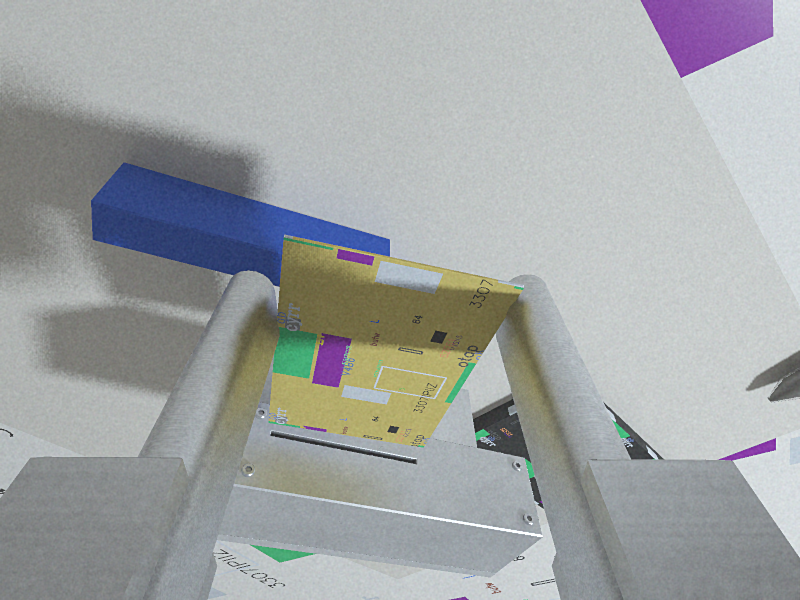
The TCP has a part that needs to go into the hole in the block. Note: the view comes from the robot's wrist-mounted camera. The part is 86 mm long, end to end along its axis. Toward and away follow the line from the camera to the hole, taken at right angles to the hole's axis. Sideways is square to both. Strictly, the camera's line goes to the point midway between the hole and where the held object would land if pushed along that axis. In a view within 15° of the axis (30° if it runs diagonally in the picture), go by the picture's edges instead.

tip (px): (347, 434)
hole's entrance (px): (346, 447)
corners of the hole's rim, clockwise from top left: (272, 430), (415, 458), (416, 463), (271, 435)
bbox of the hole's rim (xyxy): [271, 430, 416, 463]
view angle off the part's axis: 26.6°
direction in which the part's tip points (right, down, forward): [-0.23, 0.64, 0.74]
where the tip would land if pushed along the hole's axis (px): (338, 451)
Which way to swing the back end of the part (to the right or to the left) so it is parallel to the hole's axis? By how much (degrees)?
4.6° right
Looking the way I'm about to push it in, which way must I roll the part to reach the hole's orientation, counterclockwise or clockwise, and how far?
Counterclockwise, 2.1°.
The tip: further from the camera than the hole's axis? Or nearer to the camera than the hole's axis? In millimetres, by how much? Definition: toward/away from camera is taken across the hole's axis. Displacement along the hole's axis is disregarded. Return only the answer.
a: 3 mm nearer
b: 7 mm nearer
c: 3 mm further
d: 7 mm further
a
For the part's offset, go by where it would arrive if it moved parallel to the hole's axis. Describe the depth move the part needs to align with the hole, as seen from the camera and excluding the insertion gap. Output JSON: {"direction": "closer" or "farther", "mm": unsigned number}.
{"direction": "farther", "mm": 3}
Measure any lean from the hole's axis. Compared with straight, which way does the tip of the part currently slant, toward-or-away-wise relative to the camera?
Away from the camera
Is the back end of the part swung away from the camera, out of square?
No
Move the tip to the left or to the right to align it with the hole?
right
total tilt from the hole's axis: 11.4°
